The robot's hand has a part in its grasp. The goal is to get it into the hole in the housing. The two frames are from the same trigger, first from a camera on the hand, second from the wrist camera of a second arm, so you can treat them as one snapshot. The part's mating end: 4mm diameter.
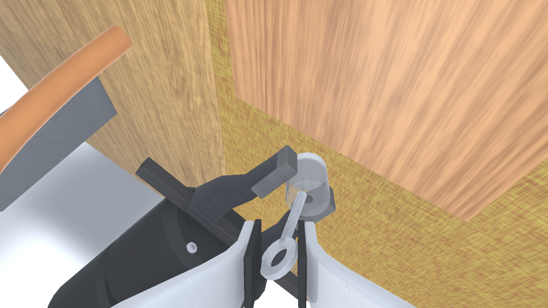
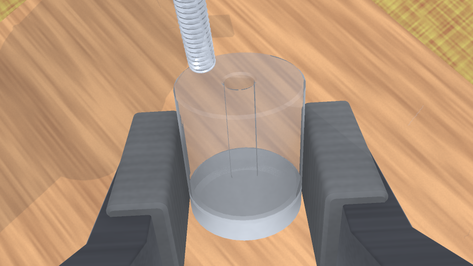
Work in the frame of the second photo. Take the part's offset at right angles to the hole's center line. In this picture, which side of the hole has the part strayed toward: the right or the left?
It has strayed toward the left.
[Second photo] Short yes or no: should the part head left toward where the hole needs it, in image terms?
No
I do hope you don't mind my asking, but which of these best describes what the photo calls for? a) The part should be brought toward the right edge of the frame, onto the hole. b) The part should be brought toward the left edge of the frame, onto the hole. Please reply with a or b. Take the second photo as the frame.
a
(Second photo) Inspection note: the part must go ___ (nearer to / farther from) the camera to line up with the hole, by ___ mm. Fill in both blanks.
Nearer to, 1.4 mm
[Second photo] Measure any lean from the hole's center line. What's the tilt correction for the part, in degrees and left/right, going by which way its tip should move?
3° left
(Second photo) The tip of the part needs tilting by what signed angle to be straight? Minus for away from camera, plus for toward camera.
+20°
